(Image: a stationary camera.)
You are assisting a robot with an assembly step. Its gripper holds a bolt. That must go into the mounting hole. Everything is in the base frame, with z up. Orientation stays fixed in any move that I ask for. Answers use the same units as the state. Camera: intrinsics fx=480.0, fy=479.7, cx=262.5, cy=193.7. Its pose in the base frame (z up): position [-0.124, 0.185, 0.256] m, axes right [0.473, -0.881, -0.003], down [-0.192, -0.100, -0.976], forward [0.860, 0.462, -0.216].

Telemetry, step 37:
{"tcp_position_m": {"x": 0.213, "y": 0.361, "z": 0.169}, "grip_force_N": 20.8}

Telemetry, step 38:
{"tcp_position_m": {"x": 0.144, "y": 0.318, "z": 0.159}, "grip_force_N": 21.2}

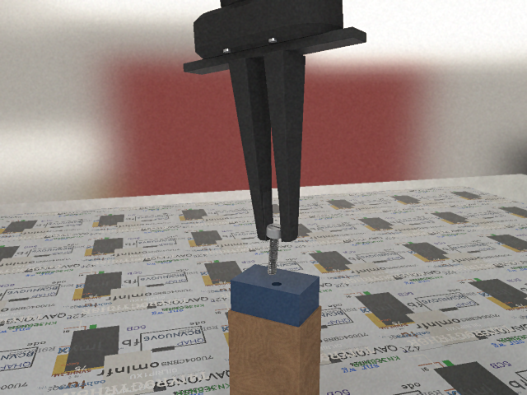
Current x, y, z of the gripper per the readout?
{"x": 0.144, "y": 0.318, "z": 0.159}
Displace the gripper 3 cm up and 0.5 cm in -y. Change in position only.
{"x": 0.000, "y": -0.005, "z": 0.030}
